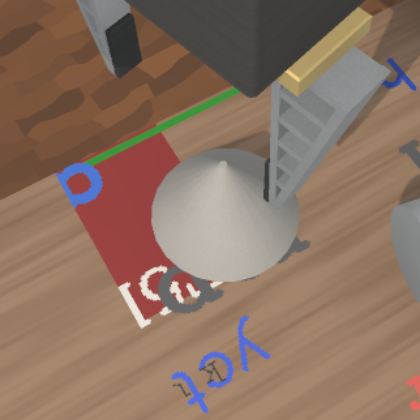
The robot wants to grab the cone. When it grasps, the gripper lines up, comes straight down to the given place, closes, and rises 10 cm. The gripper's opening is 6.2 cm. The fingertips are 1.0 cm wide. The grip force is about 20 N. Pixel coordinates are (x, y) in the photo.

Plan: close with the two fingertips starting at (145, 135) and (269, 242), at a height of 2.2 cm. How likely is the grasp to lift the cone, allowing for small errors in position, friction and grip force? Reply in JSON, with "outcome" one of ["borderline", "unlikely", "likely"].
{"outcome": "borderline"}
